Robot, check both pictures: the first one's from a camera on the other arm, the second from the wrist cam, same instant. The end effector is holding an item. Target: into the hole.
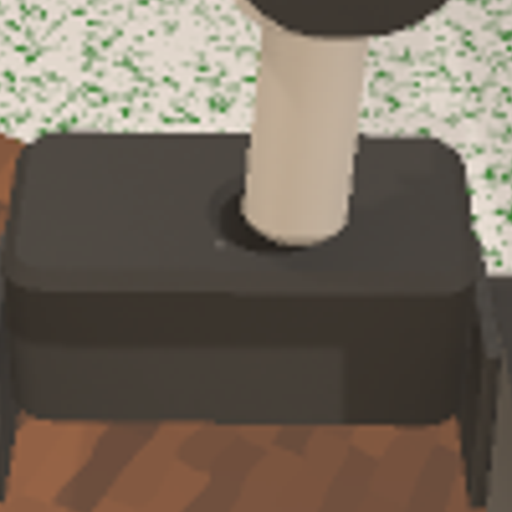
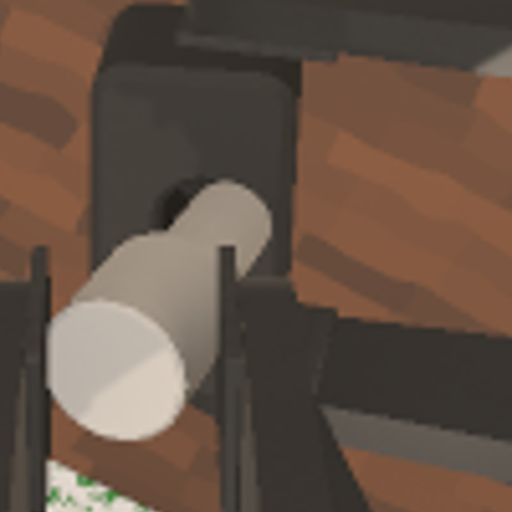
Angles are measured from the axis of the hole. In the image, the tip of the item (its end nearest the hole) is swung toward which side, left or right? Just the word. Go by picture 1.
left
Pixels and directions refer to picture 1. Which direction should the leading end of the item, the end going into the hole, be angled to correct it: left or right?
right
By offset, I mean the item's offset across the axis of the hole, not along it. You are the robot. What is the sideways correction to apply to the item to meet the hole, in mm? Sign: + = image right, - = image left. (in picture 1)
-1.9 mm
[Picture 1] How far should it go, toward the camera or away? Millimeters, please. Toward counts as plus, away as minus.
-3.4 mm
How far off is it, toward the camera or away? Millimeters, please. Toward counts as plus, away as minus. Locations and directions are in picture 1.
+3.4 mm
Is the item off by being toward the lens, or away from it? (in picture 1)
Toward the lens, 3.4 mm.
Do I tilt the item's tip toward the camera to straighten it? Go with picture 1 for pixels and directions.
No.
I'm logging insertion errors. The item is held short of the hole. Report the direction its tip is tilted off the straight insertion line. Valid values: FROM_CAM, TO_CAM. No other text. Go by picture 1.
TO_CAM
